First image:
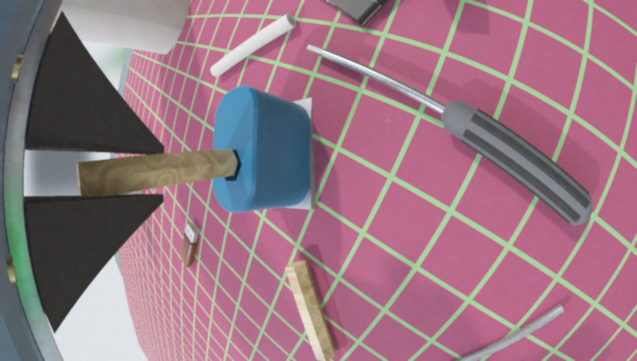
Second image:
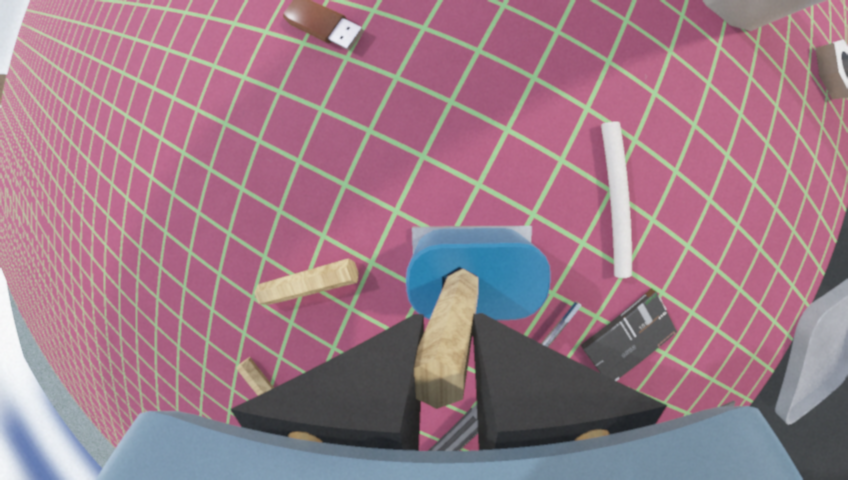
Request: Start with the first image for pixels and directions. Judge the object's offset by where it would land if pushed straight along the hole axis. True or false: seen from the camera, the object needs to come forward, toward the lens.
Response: True

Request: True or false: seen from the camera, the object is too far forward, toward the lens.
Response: False

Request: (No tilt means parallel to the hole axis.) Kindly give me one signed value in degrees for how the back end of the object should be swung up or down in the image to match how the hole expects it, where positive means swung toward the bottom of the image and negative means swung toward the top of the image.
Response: -7°

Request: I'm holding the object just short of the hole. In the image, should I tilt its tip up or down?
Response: Down

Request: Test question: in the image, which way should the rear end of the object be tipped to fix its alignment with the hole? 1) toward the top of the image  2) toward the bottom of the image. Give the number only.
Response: 1

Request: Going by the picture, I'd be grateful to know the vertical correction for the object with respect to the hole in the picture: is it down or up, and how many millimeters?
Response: Down, 1 mm

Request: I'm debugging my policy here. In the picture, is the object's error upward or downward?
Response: Upward
